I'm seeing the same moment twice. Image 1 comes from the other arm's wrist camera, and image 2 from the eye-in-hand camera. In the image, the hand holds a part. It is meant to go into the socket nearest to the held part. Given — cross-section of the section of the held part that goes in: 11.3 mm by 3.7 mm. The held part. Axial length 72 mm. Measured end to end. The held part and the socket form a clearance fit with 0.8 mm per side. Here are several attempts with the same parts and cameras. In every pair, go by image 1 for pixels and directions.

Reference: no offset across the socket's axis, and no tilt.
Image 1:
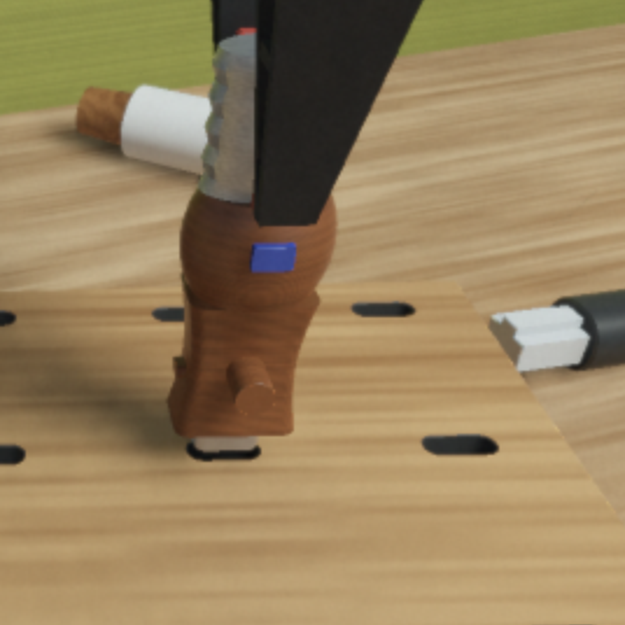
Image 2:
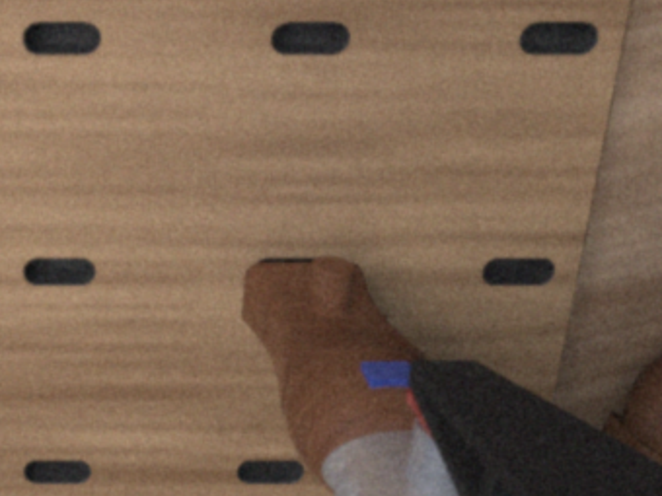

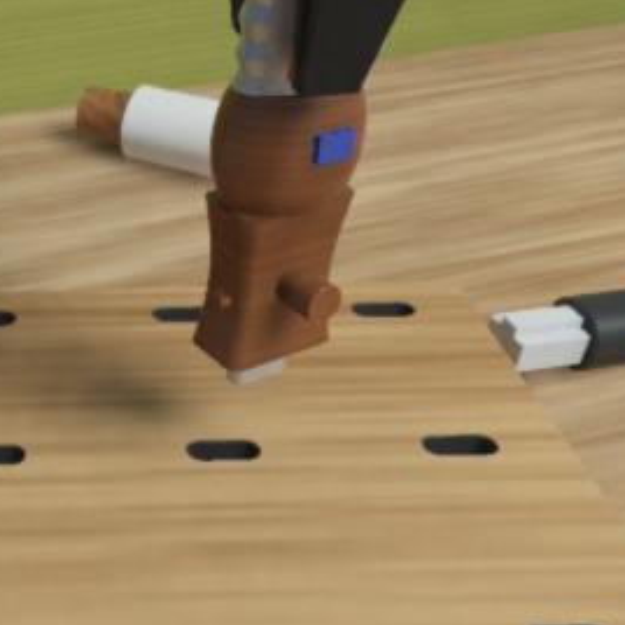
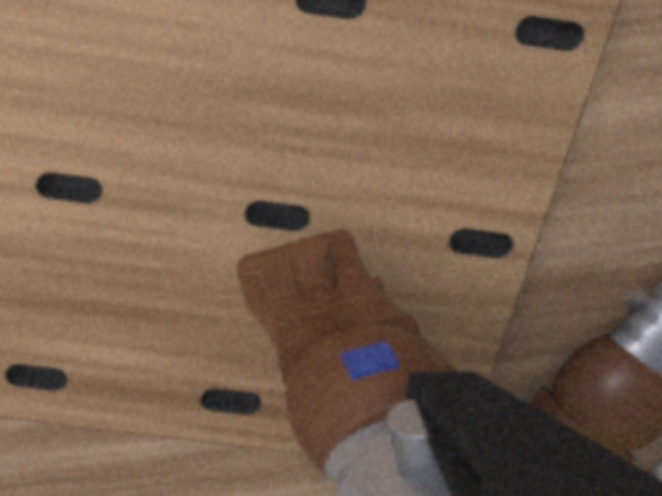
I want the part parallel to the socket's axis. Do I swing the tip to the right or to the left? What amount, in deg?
left, 2°
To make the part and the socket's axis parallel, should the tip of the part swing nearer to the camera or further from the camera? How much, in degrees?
further, 1°
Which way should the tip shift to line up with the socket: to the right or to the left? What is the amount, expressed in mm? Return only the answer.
left, 3.2 mm
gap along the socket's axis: 17.7 mm
